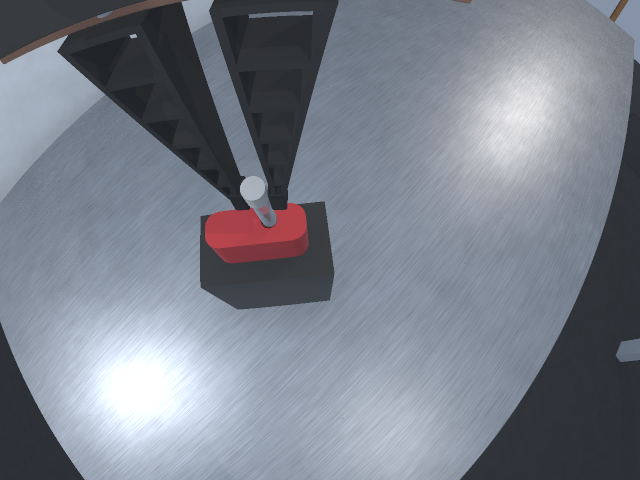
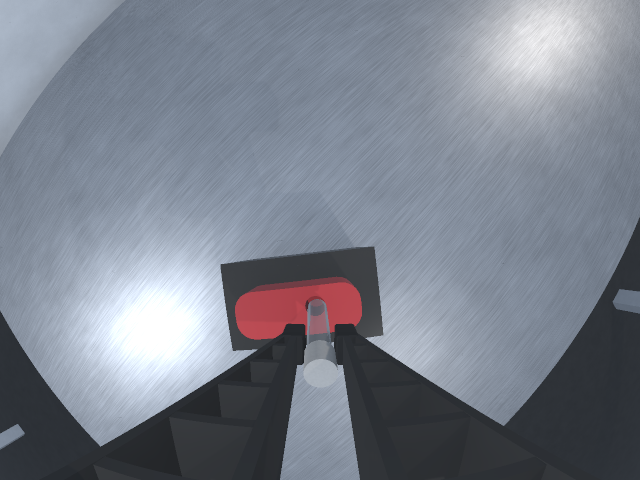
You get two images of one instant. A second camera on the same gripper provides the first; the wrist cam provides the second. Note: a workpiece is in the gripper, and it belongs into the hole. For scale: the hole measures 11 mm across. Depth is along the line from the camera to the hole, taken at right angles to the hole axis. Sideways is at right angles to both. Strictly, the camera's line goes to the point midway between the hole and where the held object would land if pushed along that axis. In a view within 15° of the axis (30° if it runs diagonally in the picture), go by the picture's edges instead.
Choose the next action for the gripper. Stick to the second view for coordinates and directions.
Tilt the workpiece's back end 11° up in the image, pivoting on its leading end. Move the workpiece 1 mm left. Then slide it straight in.
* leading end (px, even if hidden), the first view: (269, 219)
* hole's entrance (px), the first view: (268, 220)
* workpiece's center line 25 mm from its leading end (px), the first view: (264, 210)
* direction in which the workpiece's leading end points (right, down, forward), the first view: [-0.03, 0.16, 0.99]
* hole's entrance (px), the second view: (315, 306)
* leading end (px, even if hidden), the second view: (317, 307)
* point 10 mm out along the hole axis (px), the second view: (315, 309)
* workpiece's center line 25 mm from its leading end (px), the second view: (318, 326)
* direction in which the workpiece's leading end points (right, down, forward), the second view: [-0.03, -0.16, 0.99]
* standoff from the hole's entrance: 2 mm
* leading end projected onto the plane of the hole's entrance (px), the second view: (317, 306)
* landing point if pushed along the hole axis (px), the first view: (270, 220)
